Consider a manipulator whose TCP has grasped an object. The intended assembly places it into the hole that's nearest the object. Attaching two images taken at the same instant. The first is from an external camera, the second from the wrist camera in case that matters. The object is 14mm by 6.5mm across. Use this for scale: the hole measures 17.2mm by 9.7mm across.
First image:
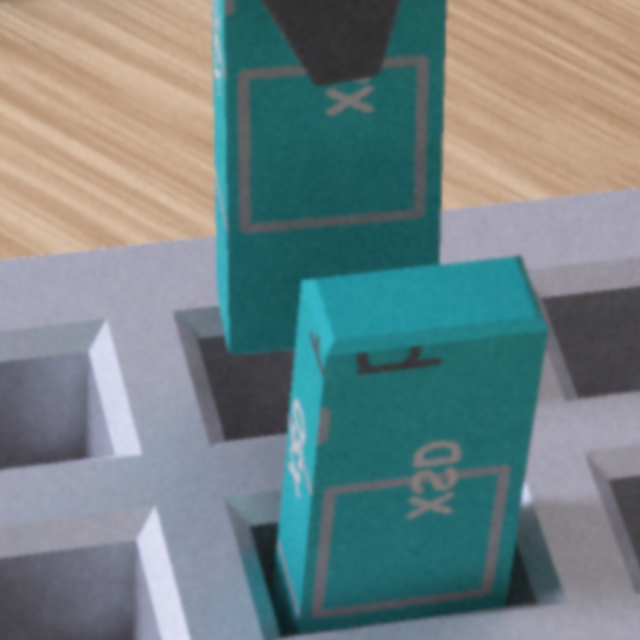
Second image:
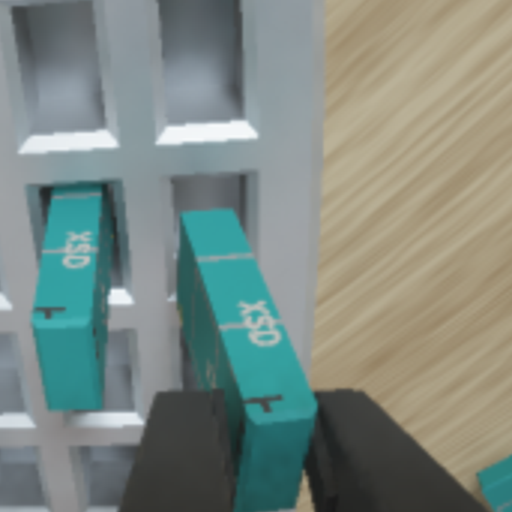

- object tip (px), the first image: (326, 322)
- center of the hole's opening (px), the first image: (335, 359)
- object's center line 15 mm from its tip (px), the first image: (327, 140)
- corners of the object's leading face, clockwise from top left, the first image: (227, 306), (413, 290), (426, 337), (237, 354)
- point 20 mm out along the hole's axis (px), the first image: (356, 148)
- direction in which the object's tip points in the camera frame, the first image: [-0.01, 0.79, 0.61]
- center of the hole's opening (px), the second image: (211, 239)
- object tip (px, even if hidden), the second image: (202, 256)
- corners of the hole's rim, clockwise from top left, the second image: (171, 185), (247, 180), (247, 288), (177, 292)
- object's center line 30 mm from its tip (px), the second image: (260, 423)
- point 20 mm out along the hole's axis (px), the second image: (221, 341)
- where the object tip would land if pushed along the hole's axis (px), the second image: (200, 231)
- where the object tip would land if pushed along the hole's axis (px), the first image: (321, 376)

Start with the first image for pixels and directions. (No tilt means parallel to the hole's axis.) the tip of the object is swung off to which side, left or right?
right

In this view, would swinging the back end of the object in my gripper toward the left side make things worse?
Yes

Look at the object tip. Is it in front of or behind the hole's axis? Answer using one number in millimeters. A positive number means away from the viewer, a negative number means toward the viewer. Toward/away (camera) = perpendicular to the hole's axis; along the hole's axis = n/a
-1.7

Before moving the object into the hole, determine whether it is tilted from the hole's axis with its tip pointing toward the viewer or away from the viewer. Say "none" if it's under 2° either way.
toward

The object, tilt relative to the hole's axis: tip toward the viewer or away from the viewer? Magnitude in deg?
toward, 7°

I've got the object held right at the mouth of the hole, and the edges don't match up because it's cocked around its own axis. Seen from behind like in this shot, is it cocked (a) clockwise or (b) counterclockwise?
a

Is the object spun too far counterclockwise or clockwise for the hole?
Clockwise

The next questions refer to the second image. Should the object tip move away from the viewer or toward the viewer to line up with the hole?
away

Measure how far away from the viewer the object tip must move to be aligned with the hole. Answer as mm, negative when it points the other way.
1.4

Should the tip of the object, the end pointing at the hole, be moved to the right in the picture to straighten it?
Yes

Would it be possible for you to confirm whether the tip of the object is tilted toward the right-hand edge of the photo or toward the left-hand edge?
It is tilted toward the left-hand edge.
